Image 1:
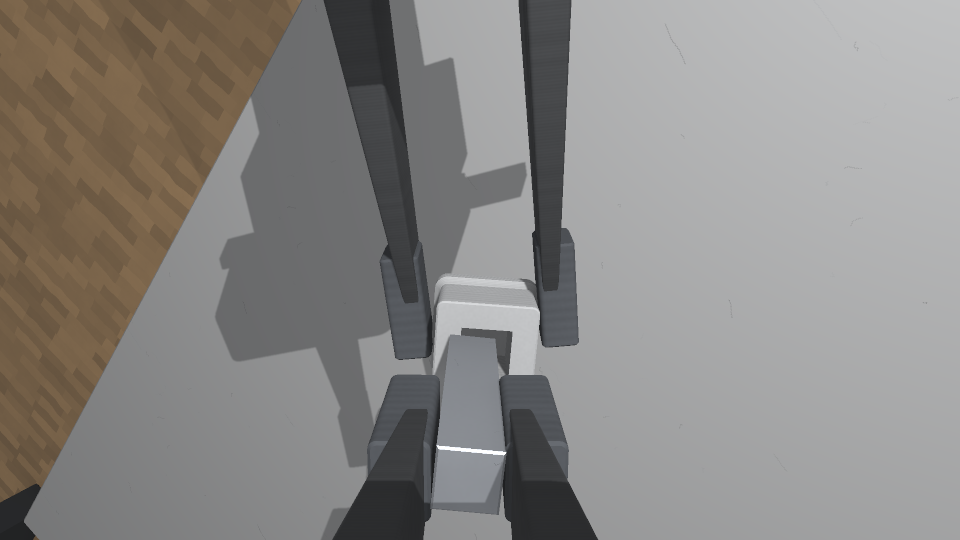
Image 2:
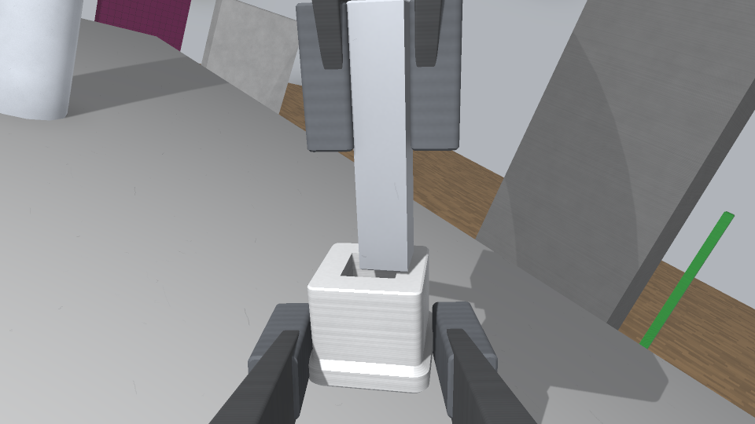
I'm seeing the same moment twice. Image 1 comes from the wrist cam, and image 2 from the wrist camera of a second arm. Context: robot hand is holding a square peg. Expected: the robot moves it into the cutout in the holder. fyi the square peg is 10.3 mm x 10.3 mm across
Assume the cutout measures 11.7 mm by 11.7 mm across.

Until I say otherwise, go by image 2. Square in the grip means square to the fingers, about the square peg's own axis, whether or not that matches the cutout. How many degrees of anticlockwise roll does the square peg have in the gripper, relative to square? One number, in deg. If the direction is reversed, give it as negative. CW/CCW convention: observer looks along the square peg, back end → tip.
-6
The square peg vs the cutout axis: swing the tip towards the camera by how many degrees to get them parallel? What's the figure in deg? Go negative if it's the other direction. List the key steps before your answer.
If it were straight, the square peg would be seen about 64° from end-on
It's seen about 64° from end-on
Its back end leans 64 - 64 = 0°
Answer: 0
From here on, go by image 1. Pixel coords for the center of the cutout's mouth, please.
[485, 353]
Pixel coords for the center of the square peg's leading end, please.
[470, 357]
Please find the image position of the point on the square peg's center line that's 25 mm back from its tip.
[469, 402]
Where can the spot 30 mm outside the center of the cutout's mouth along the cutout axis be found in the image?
[487, 409]
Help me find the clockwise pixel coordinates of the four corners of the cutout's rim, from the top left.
[461, 327], [512, 331], [508, 379], [457, 376]
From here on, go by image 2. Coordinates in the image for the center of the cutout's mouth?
[372, 264]
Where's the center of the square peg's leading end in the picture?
[387, 261]
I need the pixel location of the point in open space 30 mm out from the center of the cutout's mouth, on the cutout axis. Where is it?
[366, 129]
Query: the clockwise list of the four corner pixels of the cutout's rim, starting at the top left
[352, 252], [401, 254], [395, 278], [340, 275]
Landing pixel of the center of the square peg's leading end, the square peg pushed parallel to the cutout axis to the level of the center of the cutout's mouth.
[387, 263]
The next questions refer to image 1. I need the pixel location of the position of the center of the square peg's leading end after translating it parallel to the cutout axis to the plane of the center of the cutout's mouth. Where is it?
[470, 356]
